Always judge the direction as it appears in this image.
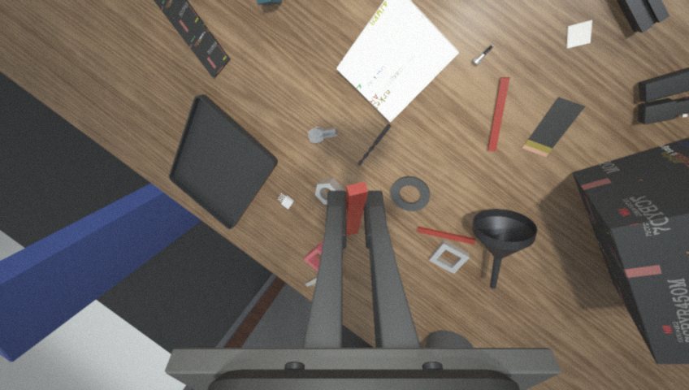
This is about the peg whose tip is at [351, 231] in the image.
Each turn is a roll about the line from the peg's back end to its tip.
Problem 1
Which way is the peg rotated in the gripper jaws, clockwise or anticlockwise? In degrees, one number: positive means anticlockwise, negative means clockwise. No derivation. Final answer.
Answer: 14
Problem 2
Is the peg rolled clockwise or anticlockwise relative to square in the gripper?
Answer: Anticlockwise
